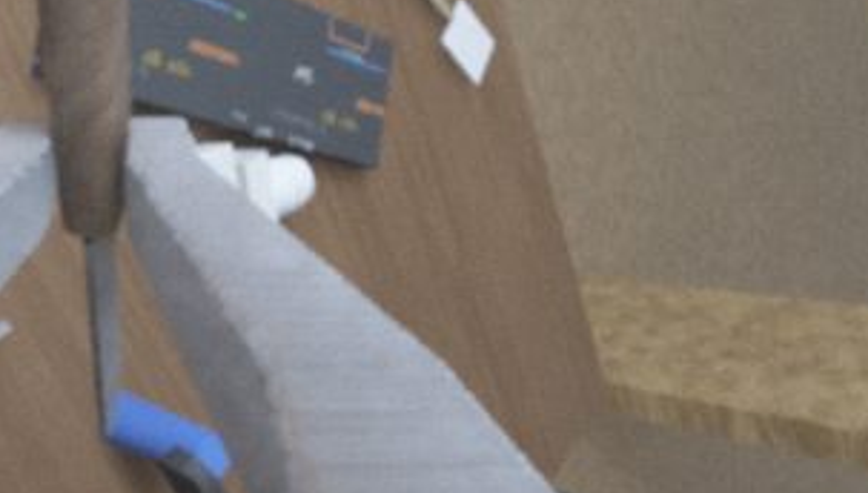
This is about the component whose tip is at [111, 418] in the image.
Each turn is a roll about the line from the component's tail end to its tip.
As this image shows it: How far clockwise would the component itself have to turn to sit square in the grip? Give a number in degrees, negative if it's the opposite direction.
-11
